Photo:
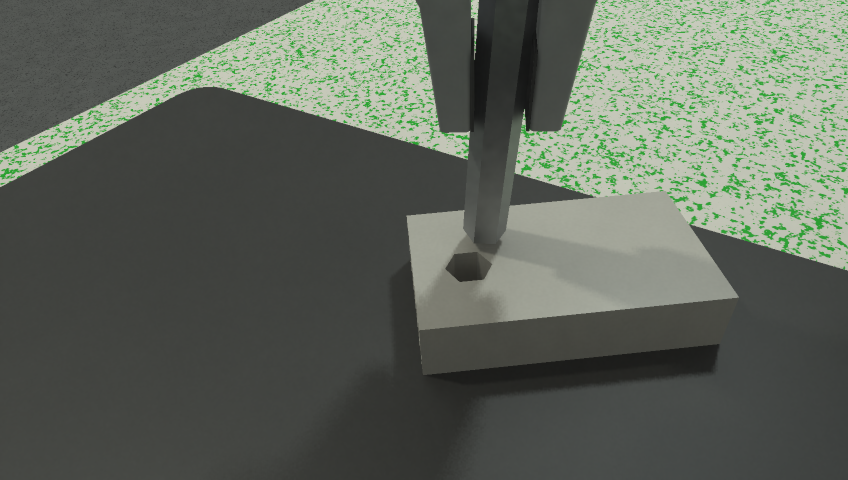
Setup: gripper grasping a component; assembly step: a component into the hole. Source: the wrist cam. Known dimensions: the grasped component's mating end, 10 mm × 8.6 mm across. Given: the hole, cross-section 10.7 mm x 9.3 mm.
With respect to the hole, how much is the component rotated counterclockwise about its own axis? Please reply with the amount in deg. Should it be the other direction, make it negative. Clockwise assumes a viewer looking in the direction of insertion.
-9
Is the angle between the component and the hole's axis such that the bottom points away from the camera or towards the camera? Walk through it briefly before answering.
If it were straight, the component would be seen about 50° from end-on
It's seen about 42° from end-on
Its top leans 50 - 42 = 8° towards the camera, so its bottom points away from the camera
So: Away
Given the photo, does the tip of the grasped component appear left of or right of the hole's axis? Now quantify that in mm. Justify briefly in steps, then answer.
Bottom at (484, 231), hole at (468, 266)
Gap along the axis ≈ 2.1 mm
Pushed straight in, it lands at (484, 238)
Its miss has a component of 15.2 px right
Scale that way ≈ 4.35 px/mm
Offset = 15.2 / 4.35 = 3.5 mm
So: Right, 3.5 mm
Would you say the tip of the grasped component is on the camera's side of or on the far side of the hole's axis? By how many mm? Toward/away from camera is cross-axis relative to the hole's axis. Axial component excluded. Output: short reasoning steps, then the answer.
Bottom at (484, 231), hole at (468, 266)
Gap along the axis ≈ 2.1 mm
Pushed straight in, it lands at (484, 238)
Its miss has a component of 28.3 px away from the camera
Scale that way ≈ 2.88 px/mm
Offset = 28.3 / 2.88 = 9.8 mm
So: Far side, 9.8 mm
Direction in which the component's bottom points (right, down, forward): [0.00, 0.66, 0.75]
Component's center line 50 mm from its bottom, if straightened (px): (488, 17)
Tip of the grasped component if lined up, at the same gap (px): (468, 259)
